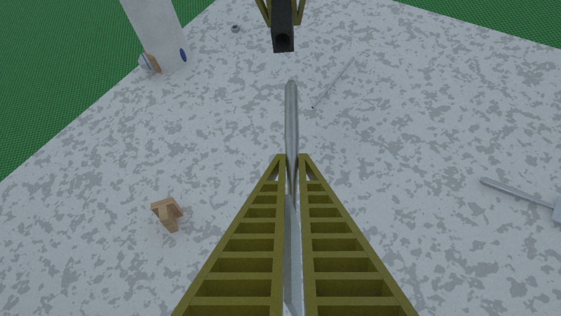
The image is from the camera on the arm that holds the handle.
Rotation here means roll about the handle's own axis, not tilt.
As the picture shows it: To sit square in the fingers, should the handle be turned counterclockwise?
No
